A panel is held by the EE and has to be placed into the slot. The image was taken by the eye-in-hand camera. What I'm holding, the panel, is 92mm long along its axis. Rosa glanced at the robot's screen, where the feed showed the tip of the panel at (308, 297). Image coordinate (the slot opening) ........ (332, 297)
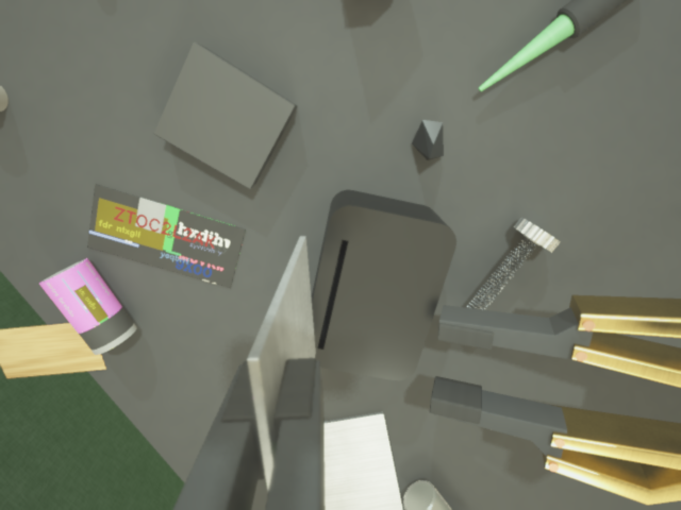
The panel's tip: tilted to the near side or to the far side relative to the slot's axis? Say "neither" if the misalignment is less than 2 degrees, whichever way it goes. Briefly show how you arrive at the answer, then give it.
Tip at (308, 297)
50 mm back along its center line: (292, 361)
If it were straight, that would be at (298, 359)
The difference has a component of 2.1 px to the far side
At about 2.38 px/mm, that's 2.1 / 2.38 = 0.9 mm
Its rear end leans asin(0.9 / 50) = 1° that way, so its tip points to the near side
So: neither

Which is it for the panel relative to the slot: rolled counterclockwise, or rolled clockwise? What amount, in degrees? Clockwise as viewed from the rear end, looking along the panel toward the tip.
15 degrees counterclockwise

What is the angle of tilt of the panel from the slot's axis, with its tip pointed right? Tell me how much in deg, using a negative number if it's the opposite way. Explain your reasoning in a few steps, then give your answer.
Tip at (308, 297)
50 mm back along its center line: (292, 361)
If it were straight, that would be at (298, 359)
The difference has a component of 5.8 px left
At about 2.82 px/mm, that's 5.8 / 2.82 = 2.1 mm
Its rear end leans asin(2.1 / 50) = 2° that way, so its tip points right
So: 2

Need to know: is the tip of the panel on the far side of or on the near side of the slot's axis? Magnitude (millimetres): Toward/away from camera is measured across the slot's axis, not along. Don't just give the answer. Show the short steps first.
Tip at (308, 297), slot at (332, 297)
Gap along the axis ≈ 10.4 mm
Pushed straight in, it lands at (309, 288)
Its miss has a component of 7.1 px to the near side
Scale that way ≈ 1.81 px/mm
Offset = 7.1 / 1.81 = 3.9 mm
So: 3.9 mm to the near side
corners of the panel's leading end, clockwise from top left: (300, 236), (305, 236), (315, 352), (310, 352)
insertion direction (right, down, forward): [-0.01, -0.33, 0.94]
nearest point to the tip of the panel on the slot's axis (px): (331, 307)
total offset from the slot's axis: 12.3 mm
